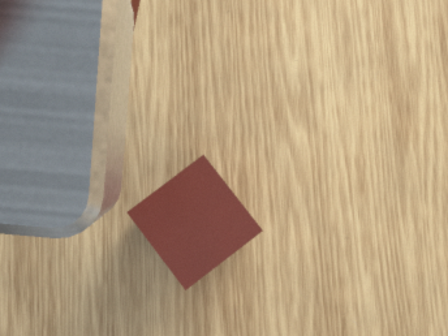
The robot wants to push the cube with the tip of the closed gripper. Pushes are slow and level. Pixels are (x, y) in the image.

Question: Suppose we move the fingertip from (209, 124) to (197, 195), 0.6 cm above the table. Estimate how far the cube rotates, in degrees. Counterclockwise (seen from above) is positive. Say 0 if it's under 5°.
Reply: 0

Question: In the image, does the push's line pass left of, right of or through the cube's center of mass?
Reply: Through it

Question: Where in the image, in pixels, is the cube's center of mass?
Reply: (192, 225)

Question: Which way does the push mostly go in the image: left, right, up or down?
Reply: down
